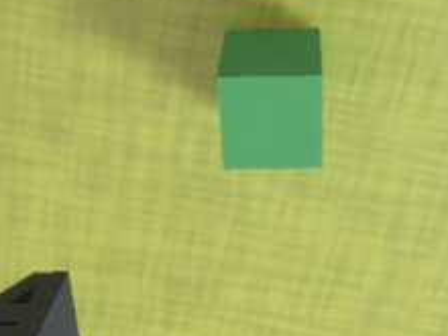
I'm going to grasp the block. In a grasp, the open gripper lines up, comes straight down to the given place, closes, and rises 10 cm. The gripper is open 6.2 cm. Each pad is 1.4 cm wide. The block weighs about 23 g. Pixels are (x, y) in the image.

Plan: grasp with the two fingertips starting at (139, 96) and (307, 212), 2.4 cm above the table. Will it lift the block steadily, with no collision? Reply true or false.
false
